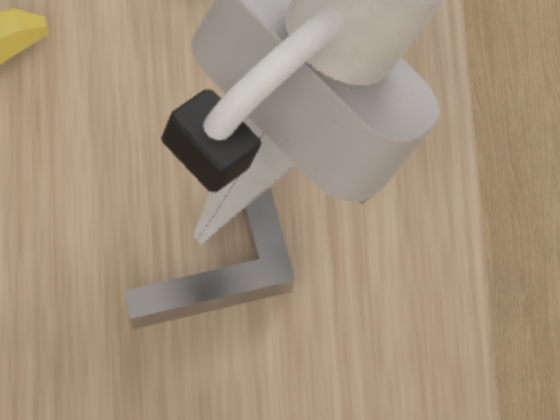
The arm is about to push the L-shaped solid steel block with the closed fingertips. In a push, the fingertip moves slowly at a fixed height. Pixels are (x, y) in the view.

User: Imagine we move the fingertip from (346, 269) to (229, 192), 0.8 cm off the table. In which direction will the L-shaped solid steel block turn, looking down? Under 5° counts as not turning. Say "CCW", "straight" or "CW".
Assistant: CCW
